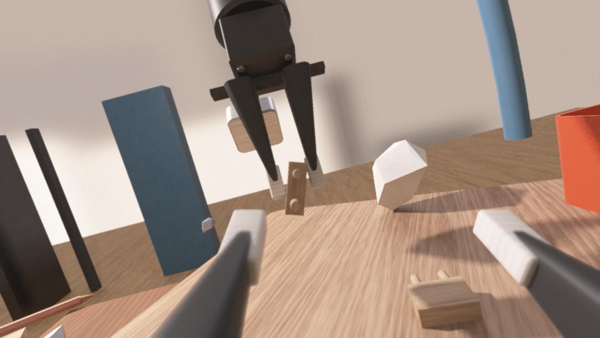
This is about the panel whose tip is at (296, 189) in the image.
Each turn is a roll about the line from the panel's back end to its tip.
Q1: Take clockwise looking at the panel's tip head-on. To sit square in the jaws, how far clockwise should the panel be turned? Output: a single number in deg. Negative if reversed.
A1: -19
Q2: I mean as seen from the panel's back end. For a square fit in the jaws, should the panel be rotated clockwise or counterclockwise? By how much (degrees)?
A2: clockwise, 19°
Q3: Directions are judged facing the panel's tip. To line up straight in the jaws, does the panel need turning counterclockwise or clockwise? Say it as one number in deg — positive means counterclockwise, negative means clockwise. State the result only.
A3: 19
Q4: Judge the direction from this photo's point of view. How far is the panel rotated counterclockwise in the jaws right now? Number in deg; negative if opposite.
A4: -19
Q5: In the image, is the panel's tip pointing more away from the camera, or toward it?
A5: toward
